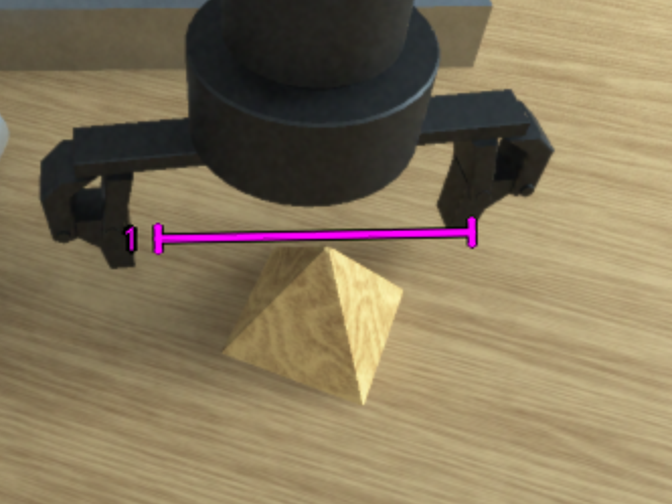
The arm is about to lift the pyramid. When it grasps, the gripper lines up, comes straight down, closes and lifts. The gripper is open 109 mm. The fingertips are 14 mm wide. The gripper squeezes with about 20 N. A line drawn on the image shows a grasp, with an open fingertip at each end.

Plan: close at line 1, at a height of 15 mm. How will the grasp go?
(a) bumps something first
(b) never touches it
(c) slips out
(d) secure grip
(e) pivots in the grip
c
